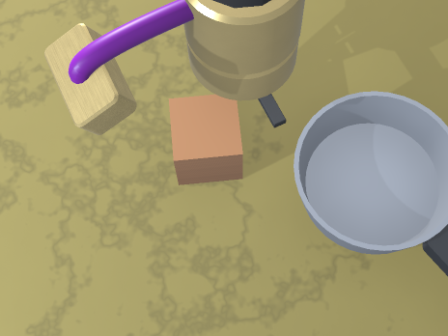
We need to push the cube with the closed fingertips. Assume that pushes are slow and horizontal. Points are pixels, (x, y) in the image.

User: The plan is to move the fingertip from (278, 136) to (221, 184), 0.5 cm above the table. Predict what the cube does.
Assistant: It slides, and turns clockwise by about 30° (seen from above).
